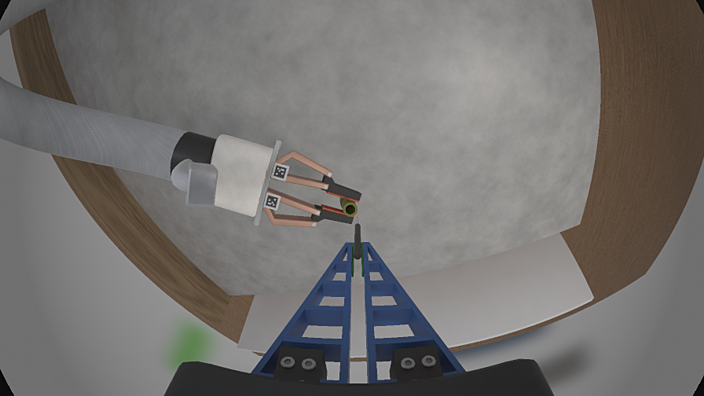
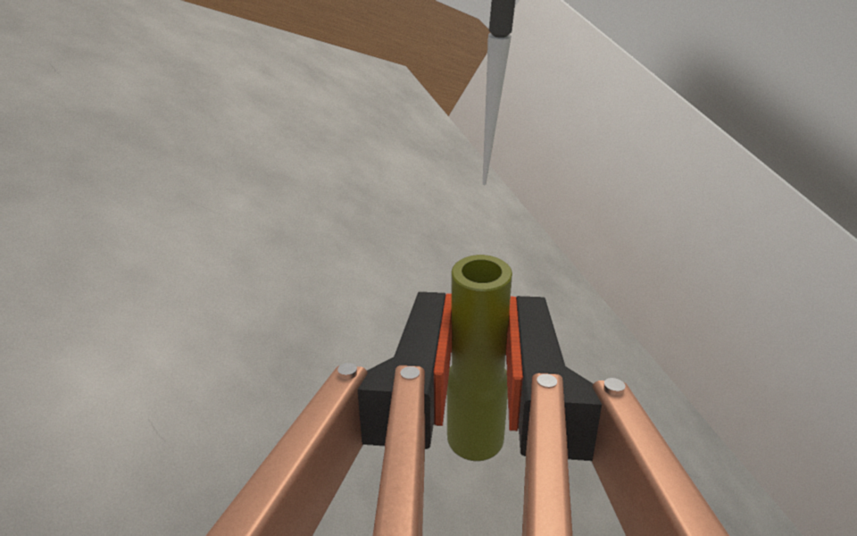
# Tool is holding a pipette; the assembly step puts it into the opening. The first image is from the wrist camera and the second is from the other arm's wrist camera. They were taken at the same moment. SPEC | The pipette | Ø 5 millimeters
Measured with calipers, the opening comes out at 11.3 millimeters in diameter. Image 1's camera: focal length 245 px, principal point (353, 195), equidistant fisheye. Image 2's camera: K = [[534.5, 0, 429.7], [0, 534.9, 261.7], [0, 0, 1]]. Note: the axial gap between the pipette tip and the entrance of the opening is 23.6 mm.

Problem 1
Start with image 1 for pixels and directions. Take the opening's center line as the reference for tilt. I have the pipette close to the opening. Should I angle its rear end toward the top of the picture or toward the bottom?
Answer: Top

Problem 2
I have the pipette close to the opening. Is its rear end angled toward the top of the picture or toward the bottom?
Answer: Bottom

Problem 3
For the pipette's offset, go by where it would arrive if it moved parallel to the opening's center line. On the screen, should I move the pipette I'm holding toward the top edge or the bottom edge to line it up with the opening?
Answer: top

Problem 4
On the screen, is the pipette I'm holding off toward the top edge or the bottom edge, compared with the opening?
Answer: bottom

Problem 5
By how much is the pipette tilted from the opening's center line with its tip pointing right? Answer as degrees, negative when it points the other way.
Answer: 6

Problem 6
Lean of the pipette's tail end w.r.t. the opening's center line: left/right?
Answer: left
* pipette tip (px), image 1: (357, 215)
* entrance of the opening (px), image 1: (350, 209)
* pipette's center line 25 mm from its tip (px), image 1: (357, 221)
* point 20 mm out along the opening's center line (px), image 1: (351, 213)
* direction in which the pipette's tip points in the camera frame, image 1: [0.02, -0.16, 0.99]
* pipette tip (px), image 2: (484, 184)
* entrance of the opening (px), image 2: (481, 271)
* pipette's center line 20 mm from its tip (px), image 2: (491, 112)
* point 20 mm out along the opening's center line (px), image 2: (484, 208)
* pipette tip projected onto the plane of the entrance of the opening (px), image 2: (481, 257)
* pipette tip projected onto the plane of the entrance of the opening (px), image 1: (355, 211)
